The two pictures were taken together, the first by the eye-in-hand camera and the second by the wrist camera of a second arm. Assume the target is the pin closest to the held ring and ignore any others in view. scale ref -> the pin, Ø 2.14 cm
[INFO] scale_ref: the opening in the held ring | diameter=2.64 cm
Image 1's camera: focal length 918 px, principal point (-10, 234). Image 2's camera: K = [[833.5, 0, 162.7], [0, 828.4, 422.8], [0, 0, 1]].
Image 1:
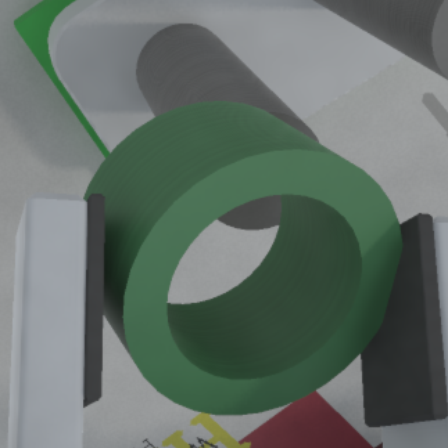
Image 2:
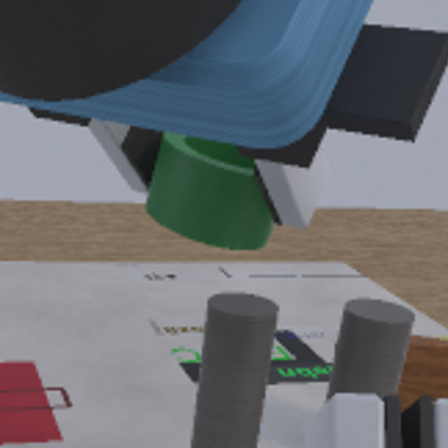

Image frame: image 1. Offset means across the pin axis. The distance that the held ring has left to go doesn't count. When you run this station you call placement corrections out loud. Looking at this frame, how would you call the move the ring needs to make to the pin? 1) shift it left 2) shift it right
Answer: 2
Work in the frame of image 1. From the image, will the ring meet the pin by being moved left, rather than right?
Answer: No
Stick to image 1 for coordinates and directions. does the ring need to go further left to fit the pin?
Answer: no
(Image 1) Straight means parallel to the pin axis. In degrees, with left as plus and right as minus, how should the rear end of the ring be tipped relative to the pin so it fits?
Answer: +11°
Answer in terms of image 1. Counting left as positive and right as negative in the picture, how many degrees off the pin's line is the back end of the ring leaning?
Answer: -11°
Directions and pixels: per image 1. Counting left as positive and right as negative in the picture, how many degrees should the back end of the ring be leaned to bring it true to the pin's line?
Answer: 11°
